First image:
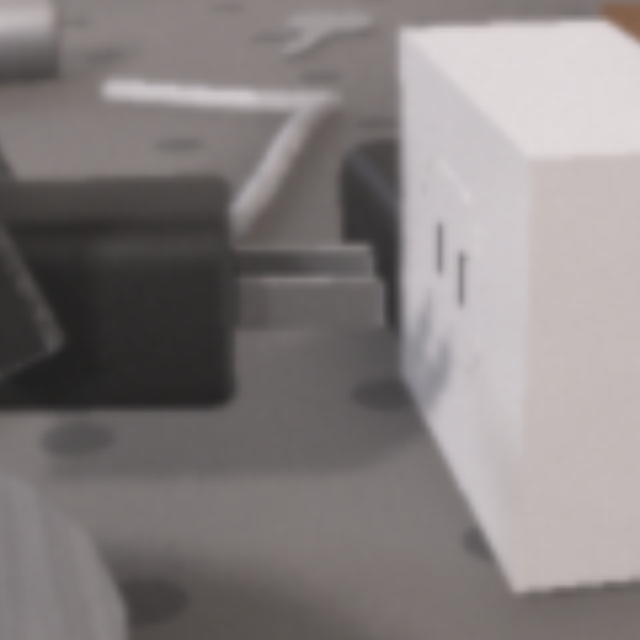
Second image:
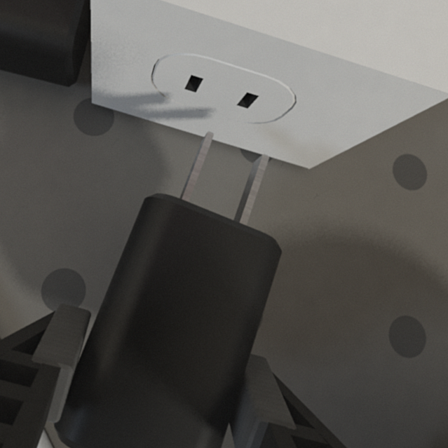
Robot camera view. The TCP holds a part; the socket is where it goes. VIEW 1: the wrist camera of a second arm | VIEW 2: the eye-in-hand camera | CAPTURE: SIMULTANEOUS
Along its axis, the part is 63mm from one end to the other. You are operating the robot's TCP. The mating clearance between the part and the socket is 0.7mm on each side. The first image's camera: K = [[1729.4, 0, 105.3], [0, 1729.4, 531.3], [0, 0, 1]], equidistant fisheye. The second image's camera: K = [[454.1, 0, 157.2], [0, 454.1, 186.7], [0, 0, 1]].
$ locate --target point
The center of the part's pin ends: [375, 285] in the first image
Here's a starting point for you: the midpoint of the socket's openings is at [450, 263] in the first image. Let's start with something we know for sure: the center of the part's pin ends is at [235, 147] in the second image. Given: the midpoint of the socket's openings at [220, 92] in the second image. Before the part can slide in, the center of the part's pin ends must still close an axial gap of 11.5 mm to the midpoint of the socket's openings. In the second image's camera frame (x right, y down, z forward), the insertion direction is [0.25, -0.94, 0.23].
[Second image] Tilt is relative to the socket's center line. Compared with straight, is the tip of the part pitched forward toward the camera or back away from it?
The tip is pitched back away from the camera.

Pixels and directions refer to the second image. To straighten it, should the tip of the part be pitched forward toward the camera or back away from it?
The tip should be pitched forward toward the camera.

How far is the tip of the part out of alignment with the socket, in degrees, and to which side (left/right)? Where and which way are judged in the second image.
6 degrees, right

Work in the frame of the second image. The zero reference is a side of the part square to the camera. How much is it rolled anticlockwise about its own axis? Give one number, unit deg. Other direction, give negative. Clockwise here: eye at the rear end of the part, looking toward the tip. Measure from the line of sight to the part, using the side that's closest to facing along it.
-9

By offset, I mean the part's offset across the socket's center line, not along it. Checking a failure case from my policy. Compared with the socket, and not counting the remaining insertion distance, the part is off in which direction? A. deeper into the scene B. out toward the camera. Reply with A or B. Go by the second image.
A

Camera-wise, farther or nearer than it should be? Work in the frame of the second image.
Farther
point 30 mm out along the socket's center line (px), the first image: [227, 280]
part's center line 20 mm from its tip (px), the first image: [220, 288]
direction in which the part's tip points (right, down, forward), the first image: [1.00, -0.02, -0.07]
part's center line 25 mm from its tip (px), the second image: [196, 254]
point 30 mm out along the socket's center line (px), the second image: [188, 220]
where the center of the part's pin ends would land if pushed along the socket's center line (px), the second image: [246, 100]
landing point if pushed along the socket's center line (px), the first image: [461, 279]
